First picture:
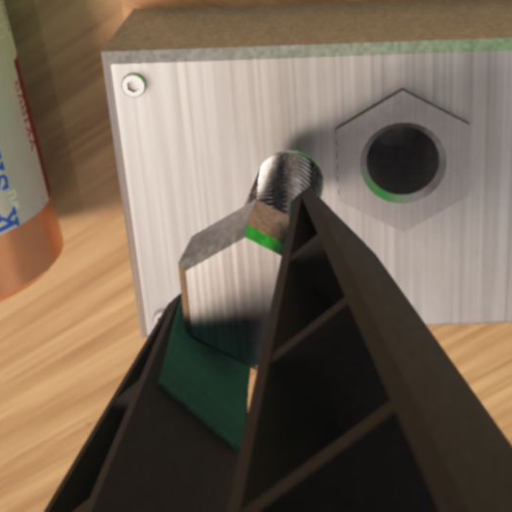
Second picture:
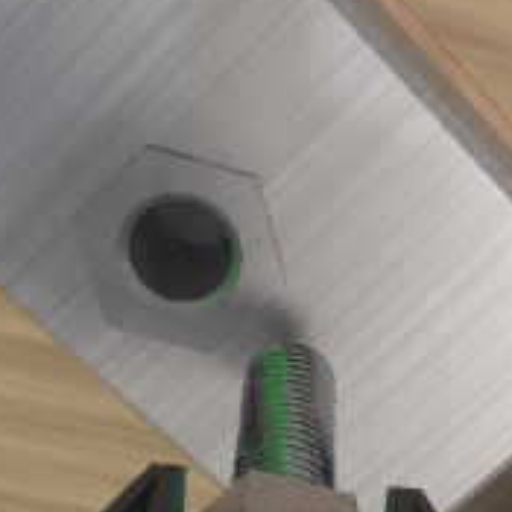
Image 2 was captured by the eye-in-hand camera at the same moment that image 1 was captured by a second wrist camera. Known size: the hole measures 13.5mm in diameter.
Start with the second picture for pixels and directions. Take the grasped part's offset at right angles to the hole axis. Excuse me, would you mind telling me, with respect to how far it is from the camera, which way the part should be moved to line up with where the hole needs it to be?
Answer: Nearer the camera

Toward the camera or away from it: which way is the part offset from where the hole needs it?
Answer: Away

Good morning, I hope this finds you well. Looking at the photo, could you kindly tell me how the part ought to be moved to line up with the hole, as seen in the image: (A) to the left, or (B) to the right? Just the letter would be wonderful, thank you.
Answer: A

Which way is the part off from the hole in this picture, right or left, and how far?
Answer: Right, 17.3 mm

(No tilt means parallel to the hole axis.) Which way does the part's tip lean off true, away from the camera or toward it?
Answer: Toward

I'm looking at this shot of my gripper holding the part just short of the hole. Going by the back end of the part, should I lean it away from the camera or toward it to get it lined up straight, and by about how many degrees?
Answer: Toward the camera, 5°

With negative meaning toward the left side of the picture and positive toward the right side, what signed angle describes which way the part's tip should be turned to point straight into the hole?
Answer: +2°

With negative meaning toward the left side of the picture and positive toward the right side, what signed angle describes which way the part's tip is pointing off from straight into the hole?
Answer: -2°
